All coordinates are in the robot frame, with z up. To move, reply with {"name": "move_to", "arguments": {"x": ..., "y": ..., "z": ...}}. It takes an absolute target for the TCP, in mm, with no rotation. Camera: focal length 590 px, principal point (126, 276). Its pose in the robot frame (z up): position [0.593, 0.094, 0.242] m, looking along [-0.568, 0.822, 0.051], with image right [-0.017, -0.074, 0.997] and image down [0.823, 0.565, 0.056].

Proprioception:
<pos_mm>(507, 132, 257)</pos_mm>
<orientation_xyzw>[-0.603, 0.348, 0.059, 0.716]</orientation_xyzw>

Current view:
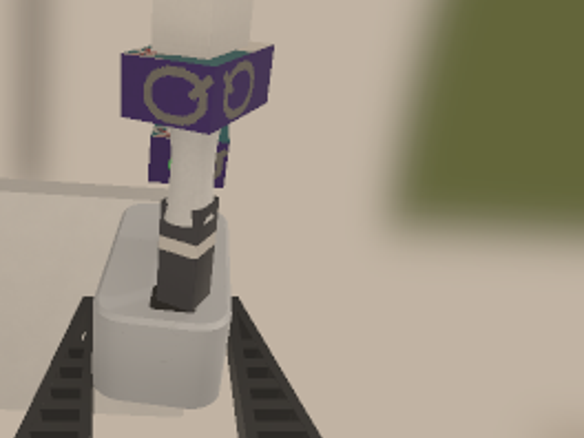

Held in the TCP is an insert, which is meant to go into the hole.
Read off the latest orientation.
[-0.603, 0.348, 0.059, 0.716]

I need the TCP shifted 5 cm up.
{"name": "move_to", "arguments": {"x": 507, "y": 132, "z": 307}}
